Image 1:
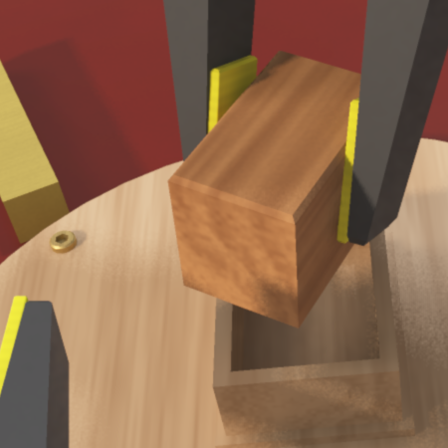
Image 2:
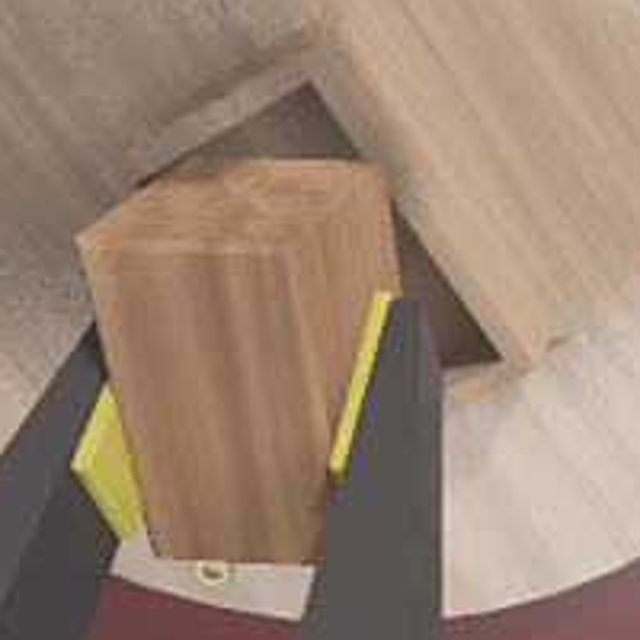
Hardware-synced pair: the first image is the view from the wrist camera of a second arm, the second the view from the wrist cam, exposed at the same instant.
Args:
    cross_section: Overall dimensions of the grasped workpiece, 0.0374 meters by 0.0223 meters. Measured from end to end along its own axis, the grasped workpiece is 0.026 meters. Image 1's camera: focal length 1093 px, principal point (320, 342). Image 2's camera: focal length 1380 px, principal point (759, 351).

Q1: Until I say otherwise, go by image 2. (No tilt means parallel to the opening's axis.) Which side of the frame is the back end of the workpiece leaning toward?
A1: Left
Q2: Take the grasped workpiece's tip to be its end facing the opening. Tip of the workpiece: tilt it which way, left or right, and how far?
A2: 5° to the left
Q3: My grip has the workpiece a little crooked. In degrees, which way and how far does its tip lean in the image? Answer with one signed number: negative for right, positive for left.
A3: -5°
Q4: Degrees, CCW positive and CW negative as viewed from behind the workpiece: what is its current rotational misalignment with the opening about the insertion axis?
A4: -28°
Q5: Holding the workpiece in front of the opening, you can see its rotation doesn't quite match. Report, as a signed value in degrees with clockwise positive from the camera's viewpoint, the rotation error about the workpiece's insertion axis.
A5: +28 degrees
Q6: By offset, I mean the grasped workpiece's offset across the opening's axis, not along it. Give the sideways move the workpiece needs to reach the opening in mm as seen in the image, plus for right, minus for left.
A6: -1.5 mm
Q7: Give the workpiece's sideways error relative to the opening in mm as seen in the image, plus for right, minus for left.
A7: +1.5 mm
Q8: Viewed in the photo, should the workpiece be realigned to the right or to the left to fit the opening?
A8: Left
